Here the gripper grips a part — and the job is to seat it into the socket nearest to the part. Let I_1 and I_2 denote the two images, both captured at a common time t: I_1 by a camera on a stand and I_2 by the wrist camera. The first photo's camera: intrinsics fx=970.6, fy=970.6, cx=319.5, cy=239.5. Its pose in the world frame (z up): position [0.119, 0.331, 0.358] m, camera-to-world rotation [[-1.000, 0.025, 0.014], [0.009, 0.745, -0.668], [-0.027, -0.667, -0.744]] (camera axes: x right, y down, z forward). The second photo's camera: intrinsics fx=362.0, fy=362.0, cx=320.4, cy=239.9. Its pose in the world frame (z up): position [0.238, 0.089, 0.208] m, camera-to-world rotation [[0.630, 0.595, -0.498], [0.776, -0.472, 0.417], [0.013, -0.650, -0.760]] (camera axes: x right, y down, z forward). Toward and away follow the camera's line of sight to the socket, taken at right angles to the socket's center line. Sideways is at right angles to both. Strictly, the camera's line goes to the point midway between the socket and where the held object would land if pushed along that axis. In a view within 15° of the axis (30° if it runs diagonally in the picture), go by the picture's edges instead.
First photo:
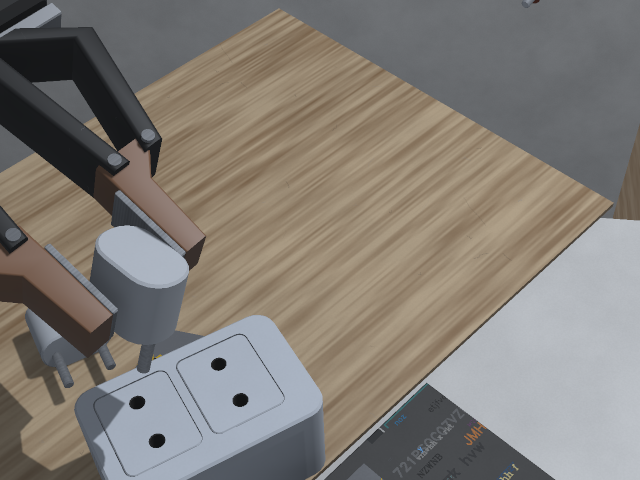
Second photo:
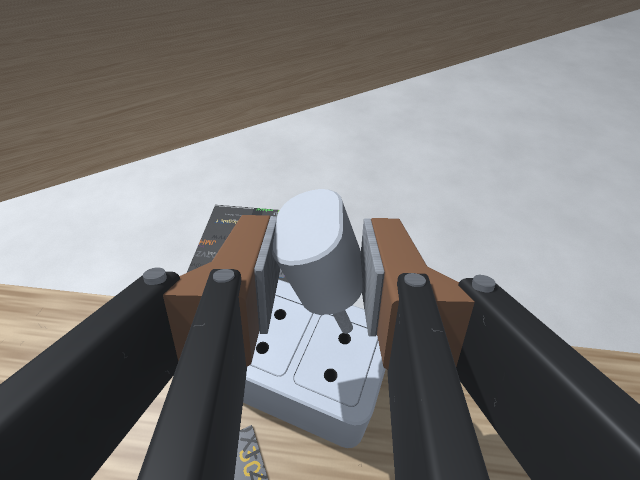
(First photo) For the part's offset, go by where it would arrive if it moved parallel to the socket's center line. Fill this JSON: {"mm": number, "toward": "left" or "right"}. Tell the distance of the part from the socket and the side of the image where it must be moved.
{"mm": 0.9, "toward": "right"}
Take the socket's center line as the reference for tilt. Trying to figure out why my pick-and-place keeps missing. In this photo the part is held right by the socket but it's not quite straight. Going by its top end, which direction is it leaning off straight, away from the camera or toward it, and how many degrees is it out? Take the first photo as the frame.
Away from the camera, 5°
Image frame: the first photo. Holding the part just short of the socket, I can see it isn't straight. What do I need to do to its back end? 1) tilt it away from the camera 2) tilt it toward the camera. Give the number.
2
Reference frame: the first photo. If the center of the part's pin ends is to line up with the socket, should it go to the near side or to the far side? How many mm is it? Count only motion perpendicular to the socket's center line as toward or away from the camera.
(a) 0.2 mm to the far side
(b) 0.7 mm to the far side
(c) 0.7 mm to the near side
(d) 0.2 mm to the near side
b
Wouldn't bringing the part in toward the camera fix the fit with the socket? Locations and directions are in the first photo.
No
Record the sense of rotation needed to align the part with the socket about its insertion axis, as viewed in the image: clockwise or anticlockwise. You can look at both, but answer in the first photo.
clockwise
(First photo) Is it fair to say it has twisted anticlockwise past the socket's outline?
Yes
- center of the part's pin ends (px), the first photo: [123, 353]
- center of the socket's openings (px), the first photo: [146, 421]
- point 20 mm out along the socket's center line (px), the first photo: [138, 391]
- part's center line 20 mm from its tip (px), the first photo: [132, 309]
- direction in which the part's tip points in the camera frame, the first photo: [-0.25, 0.78, 0.57]
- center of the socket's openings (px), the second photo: [337, 356]
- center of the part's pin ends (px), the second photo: [346, 306]
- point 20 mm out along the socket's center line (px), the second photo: [340, 336]
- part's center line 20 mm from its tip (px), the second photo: [330, 272]
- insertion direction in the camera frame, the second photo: [-0.01, 0.65, 0.76]
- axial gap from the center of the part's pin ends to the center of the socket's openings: 45.0 mm
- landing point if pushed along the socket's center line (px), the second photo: [340, 355]
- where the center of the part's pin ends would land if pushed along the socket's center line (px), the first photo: [145, 423]
